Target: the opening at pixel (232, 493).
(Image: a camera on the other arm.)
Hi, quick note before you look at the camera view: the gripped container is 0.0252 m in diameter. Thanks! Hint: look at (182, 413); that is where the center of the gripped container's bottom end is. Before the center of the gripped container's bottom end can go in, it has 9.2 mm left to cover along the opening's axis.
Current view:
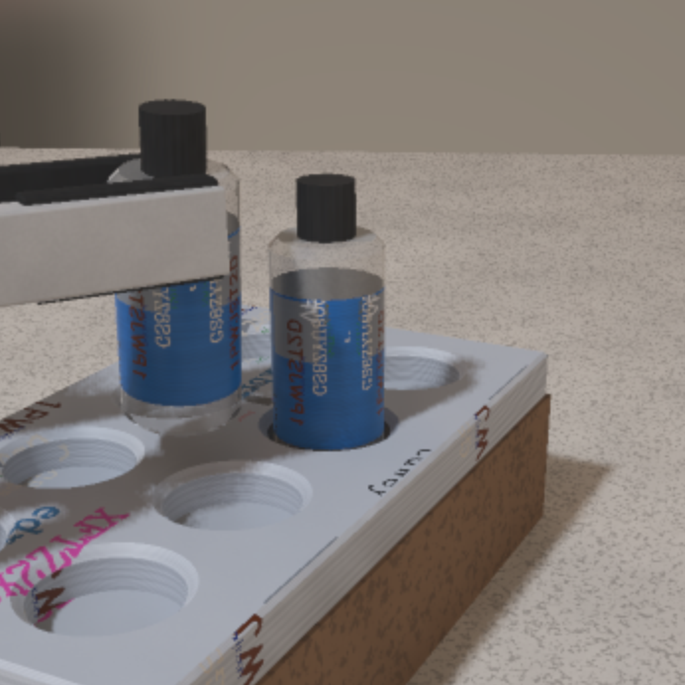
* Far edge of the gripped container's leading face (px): (181, 391)
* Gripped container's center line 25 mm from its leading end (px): (178, 303)
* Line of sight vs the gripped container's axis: 63°
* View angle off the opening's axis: 64°
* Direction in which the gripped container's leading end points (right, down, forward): [-0.04, 0.88, 0.48]
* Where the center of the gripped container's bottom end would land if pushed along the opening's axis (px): (184, 452)
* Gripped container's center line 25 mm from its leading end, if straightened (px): (174, 299)

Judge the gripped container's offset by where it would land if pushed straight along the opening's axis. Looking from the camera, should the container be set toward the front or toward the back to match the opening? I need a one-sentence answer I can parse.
It should be set toward the front.

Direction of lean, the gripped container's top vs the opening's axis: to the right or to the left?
Right

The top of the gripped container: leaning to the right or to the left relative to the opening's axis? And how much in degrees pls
2° right

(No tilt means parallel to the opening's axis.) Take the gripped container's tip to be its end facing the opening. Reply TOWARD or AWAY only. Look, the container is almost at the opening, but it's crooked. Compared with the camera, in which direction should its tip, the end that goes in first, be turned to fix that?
TOWARD
